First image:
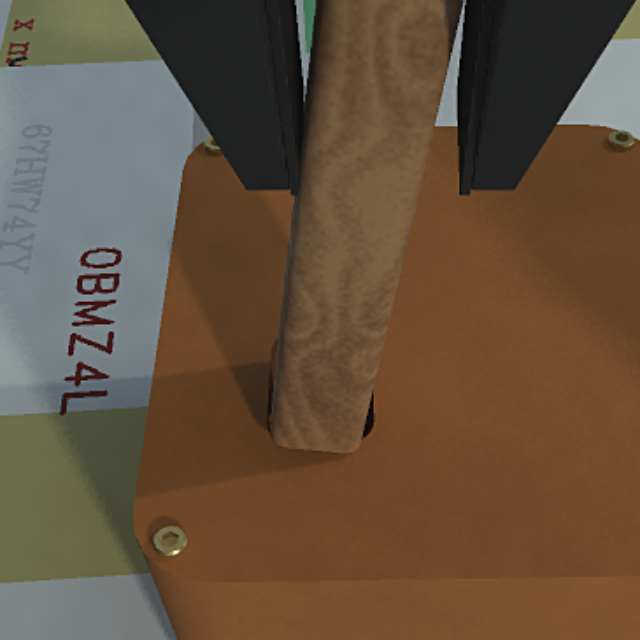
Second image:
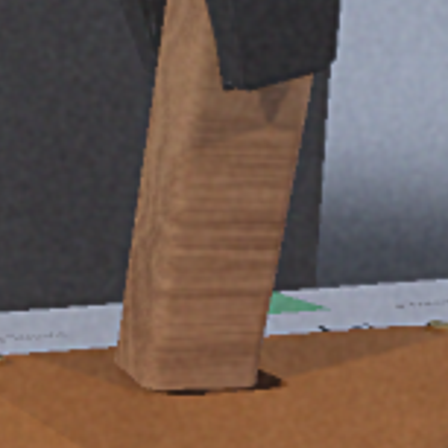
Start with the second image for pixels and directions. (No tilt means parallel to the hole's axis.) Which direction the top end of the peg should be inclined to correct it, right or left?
It should be inclined to the left.

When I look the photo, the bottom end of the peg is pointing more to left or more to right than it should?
left

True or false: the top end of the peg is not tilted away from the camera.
True

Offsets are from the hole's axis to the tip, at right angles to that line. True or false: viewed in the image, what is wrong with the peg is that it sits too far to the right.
False

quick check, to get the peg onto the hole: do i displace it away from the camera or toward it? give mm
away from the camera, 1.5 mm
